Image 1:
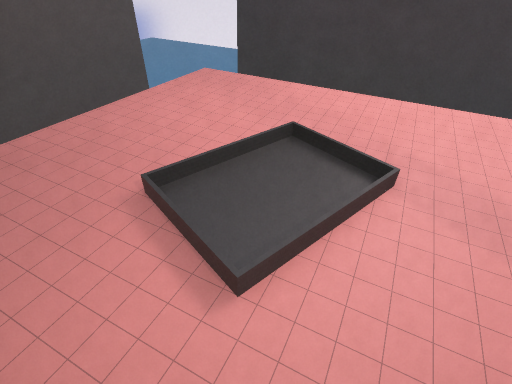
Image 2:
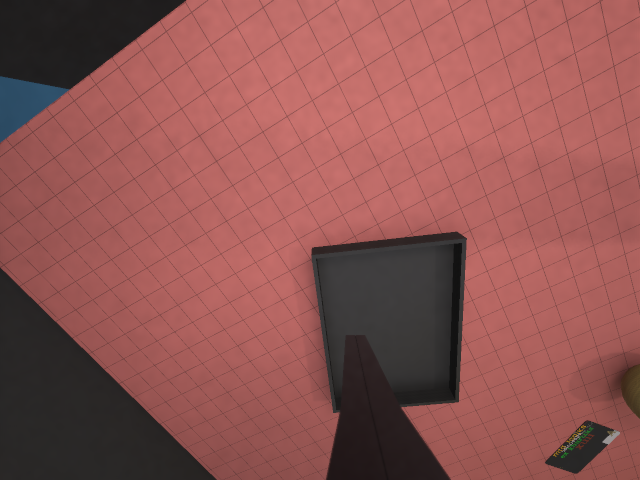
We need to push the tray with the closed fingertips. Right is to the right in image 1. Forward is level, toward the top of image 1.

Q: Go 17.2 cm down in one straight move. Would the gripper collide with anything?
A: No.
